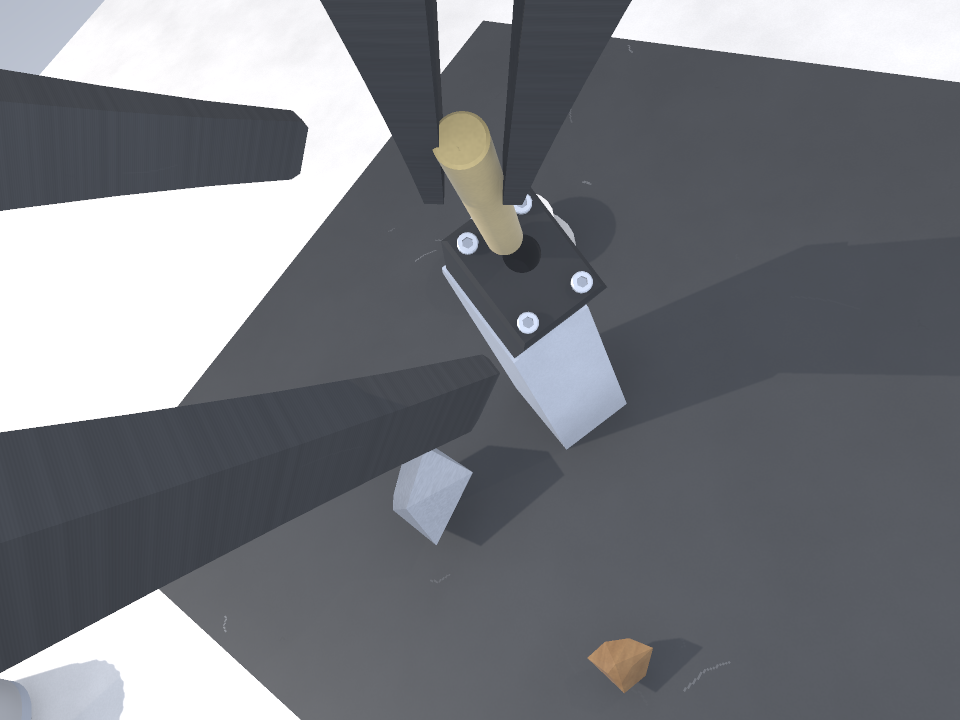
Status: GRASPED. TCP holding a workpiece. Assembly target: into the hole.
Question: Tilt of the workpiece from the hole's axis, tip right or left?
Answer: right
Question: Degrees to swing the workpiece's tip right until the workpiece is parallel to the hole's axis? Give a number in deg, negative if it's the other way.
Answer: -8
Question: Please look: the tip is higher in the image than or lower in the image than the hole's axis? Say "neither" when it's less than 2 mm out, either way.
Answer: higher
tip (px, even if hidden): (504, 237)
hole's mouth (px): (521, 253)
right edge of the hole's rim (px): (541, 253)
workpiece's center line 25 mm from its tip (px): (495, 216)
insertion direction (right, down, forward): [-0.01, 0.05, 1.00]
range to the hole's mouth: 21.9 cm
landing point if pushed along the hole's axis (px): (504, 239)
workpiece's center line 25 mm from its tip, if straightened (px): (508, 216)
